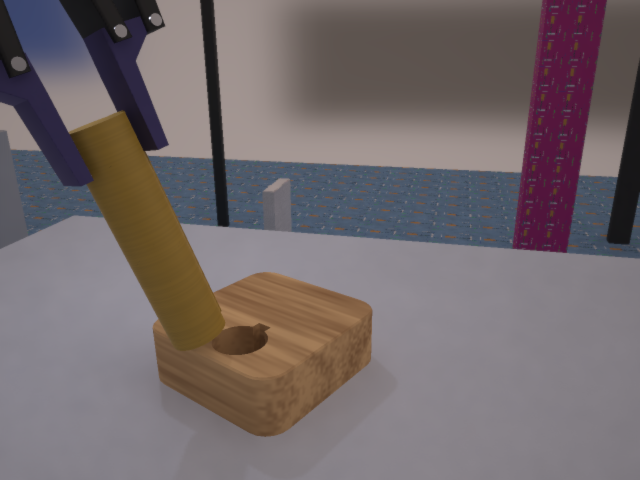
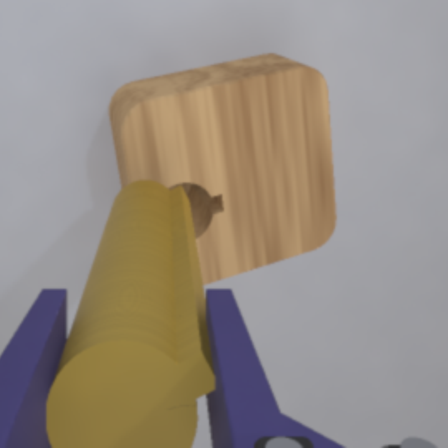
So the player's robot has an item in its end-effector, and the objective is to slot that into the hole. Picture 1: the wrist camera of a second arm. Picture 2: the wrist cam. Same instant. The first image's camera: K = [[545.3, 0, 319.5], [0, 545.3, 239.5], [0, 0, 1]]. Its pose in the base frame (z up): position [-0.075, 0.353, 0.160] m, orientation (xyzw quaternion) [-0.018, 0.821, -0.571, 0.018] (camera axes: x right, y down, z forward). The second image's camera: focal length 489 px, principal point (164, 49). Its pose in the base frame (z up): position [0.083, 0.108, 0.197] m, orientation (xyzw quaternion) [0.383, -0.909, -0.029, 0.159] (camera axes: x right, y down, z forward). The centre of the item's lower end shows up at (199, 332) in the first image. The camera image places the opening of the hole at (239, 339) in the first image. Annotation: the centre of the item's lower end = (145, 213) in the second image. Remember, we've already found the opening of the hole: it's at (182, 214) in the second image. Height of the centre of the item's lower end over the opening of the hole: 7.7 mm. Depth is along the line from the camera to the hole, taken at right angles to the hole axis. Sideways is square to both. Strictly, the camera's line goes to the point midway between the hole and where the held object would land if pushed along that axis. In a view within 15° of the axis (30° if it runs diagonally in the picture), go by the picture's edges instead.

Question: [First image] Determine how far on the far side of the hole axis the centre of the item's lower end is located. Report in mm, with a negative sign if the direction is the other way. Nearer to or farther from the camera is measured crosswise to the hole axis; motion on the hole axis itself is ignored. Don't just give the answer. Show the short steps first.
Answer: The first image: tip at (199, 332), hole at (239, 339)
The second image: tip at (145, 213), hole at (182, 214)
Let g be the gap along the axis, d the offset away from the first image's camera, and s the offset to the right in the first image
s ≈ -17.8 mm
In the first image it looks 4.7 mm out along the axis: 0.86 g + 0.5 d + 0.02 s = 4.7
In the second image it looks -11.4 mm across the axis (right is positive): 0.88 d + 0.48 s = -11.4
Solving: g = 7.8 mm, d = -3.2 mm
So: -3.2

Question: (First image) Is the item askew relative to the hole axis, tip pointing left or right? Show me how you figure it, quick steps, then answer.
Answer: Tip at (199, 332)
50 mm back along its center line: (149, 235)
If it were straight, that would be at (188, 226)
The difference has a component of 39.9 px left
At about 2.5 px/mm, that's 39.9 / 2.5 = 16.0 mm
Its rear end leans asin(16.0 / 50) = 19° that way, so its tip points right
So: Right

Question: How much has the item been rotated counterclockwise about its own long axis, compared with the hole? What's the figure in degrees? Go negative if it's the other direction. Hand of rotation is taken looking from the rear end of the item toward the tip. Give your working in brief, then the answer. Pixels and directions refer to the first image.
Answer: Across its tip, its midline runs from (177, 335) to (221, 330)
Matched to the hole, that would run from (182, 329) to (216, 336)
So it's rolled about 19° counterclockwise
So: 19
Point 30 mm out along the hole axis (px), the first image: (235, 280)
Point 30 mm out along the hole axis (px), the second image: (209, 258)
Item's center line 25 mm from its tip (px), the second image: (142, 240)
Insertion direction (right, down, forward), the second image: [-0.27, -0.17, 0.95]
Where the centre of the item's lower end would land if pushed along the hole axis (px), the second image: (140, 203)
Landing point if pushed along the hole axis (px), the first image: (200, 348)
